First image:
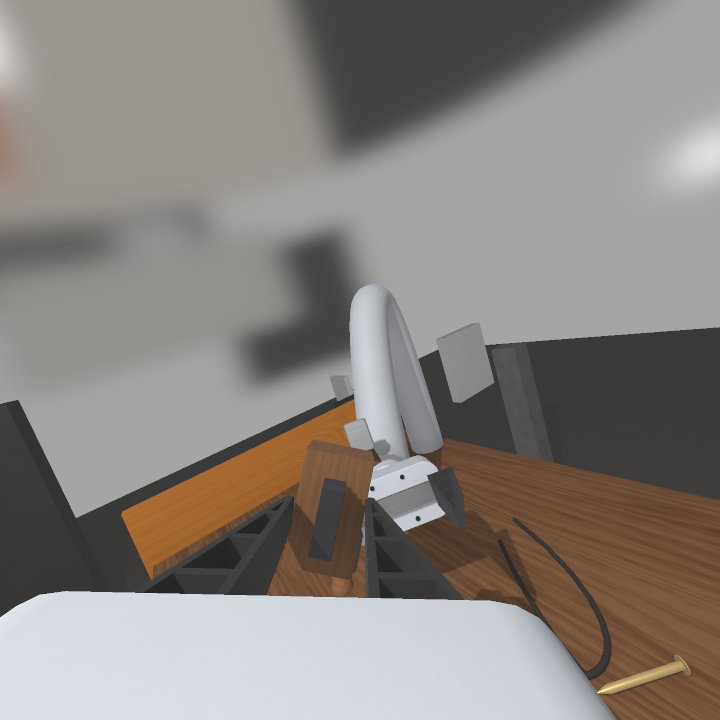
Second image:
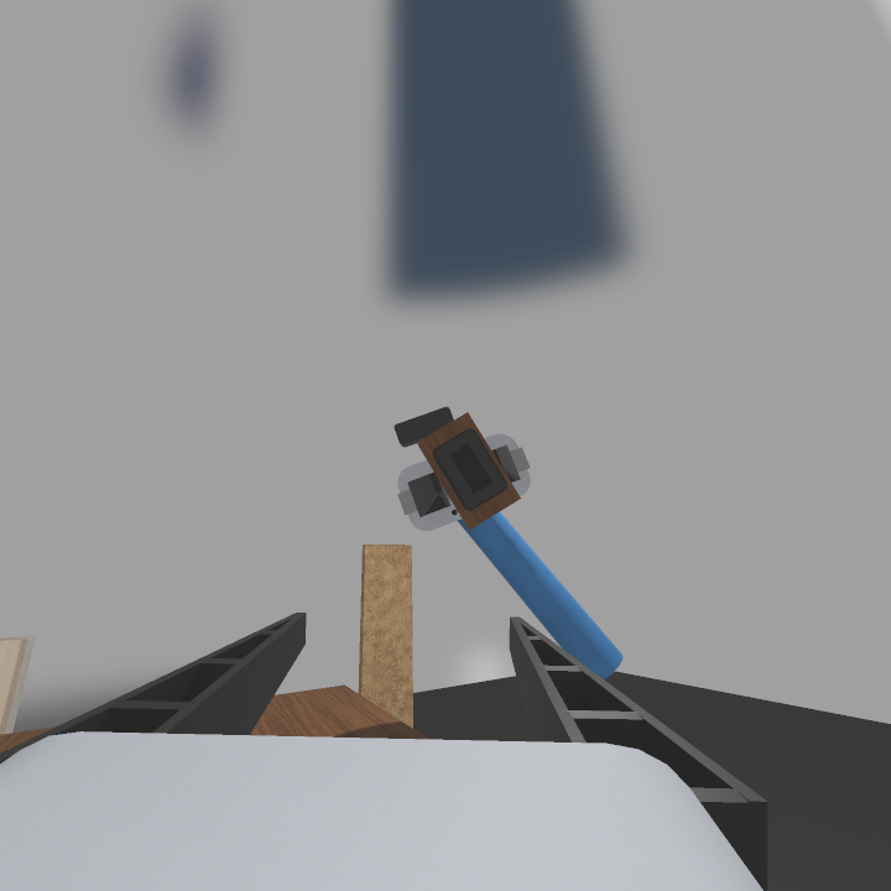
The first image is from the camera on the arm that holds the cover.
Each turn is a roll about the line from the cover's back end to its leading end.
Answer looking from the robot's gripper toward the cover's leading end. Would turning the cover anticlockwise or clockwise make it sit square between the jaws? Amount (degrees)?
anticlockwise, 10°
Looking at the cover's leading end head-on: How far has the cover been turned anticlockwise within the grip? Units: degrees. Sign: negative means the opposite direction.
10
